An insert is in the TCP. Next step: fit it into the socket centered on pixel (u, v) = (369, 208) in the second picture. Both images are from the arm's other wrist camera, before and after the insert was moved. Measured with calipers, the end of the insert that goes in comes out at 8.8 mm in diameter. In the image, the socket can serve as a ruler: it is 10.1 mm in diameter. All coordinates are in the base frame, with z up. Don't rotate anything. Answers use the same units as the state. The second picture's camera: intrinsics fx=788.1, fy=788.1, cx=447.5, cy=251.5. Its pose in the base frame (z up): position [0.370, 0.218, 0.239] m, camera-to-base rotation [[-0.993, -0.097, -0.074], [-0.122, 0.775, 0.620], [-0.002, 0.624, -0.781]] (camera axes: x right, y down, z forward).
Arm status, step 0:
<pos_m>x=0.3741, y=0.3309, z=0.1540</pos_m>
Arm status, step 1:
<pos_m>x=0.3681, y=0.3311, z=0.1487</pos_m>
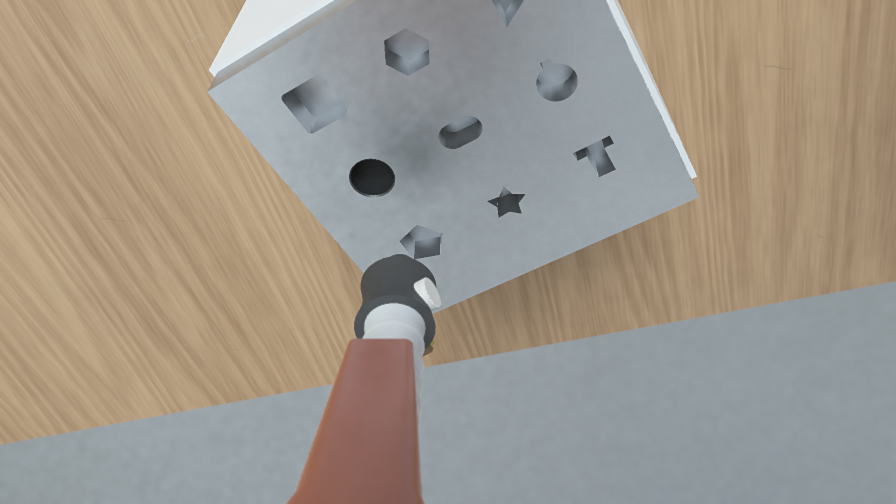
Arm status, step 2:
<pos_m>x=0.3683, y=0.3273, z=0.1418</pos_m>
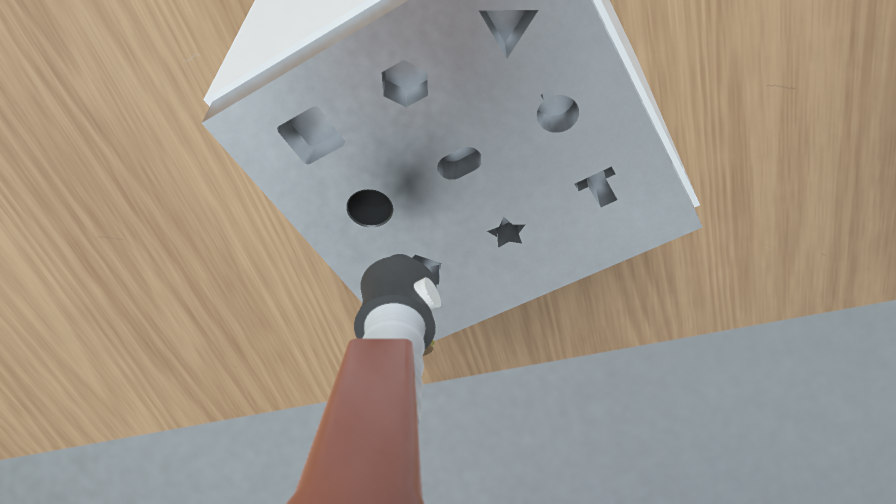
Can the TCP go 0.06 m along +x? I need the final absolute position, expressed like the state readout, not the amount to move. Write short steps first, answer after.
Now at x=0.3683, y=0.3273, z=0.1418
Move by x=0.0600, y=0.0000, z=0.0000
x: 0.3683 + 0.0600 = 0.4283
y: 0.3273 + 0.0000 = 0.3273
z: 0.1418 + 0.0000 = 0.1418
So: x=0.4283, y=0.3273, z=0.1418
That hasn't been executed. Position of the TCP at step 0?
x=0.3741, y=0.3309, z=0.1540
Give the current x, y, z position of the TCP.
x=0.3683, y=0.3273, z=0.1418
